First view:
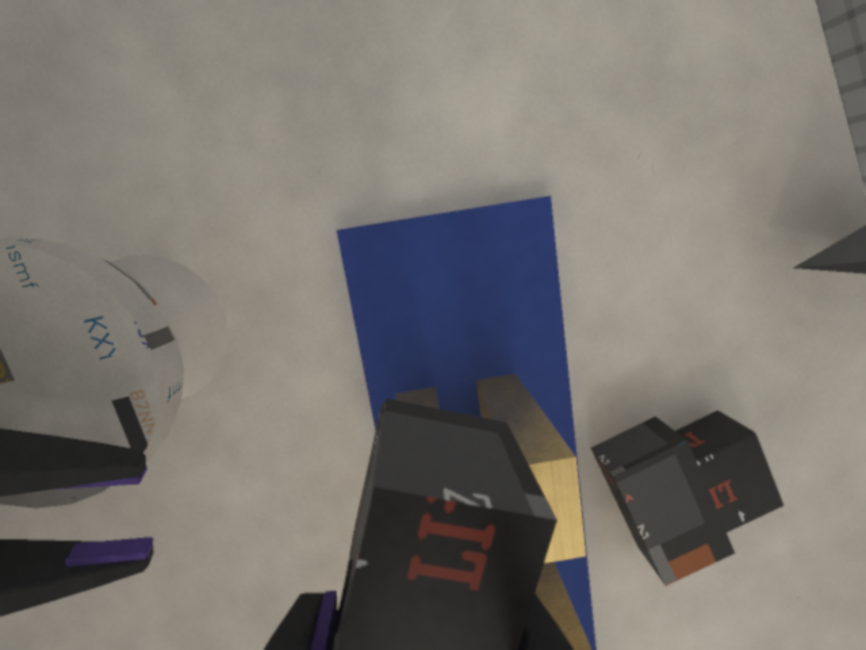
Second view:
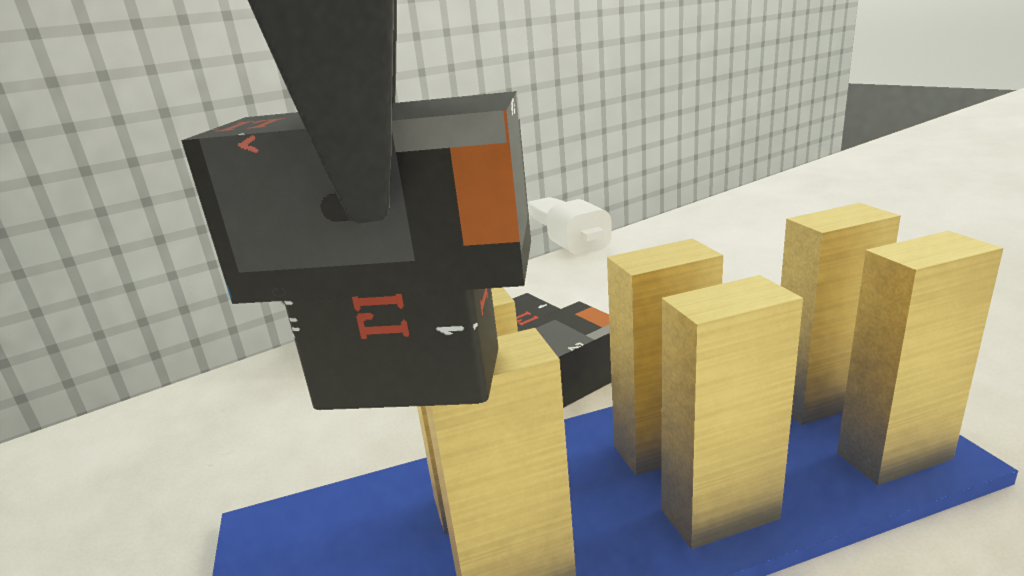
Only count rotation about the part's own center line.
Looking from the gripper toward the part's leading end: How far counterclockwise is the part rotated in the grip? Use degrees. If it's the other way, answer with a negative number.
-13
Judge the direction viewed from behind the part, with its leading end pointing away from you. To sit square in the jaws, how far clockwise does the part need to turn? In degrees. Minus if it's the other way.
-13
